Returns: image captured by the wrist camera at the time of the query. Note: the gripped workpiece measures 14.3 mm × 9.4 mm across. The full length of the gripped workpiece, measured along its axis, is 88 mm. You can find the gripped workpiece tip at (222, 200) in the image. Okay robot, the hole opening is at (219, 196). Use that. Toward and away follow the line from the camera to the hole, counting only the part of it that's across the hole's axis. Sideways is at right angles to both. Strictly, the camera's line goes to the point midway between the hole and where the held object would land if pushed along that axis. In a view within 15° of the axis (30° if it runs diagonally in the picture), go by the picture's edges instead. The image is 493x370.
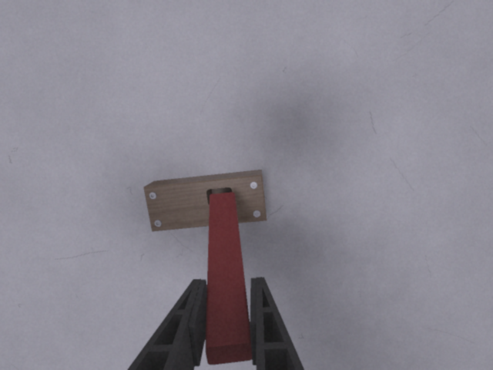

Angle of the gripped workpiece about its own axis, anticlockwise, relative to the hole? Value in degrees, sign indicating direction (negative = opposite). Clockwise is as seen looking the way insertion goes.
-3.5
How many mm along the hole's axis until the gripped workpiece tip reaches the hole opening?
9.8 mm
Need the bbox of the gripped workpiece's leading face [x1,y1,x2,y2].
[209, 192, 235, 208]
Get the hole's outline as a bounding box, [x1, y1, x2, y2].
[205, 186, 233, 206]
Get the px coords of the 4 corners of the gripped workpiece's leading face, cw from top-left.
(209, 194), (234, 192), (235, 206), (210, 208)
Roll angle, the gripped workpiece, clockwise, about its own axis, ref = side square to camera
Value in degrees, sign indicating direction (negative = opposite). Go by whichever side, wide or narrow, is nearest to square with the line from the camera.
-2.7
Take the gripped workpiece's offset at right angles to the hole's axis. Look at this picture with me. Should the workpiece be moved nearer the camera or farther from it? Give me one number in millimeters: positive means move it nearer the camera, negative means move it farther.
-1.7 mm
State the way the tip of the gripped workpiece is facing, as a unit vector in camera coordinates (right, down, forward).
[-0.09, -0.49, 0.87]
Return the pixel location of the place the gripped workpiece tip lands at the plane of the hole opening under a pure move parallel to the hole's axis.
(224, 195)
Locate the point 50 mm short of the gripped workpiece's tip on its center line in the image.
(225, 264)
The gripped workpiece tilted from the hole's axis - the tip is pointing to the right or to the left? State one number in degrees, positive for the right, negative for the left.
-14.1
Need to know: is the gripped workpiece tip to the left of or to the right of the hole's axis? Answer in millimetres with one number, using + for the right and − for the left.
+2.4
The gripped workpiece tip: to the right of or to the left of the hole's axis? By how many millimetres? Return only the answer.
right, 2.4 mm
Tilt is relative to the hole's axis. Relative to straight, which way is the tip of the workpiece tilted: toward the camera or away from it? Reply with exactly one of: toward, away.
toward
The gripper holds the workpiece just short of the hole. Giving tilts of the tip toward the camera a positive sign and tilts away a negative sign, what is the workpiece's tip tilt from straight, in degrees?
+12.6°
